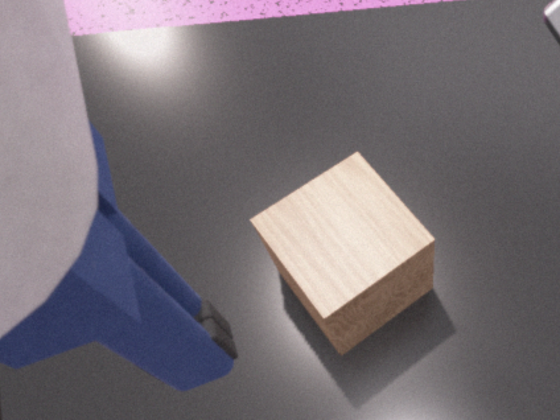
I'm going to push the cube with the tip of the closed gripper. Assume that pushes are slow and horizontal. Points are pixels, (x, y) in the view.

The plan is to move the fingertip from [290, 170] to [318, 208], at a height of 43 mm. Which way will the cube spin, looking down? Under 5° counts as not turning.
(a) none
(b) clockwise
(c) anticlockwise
a
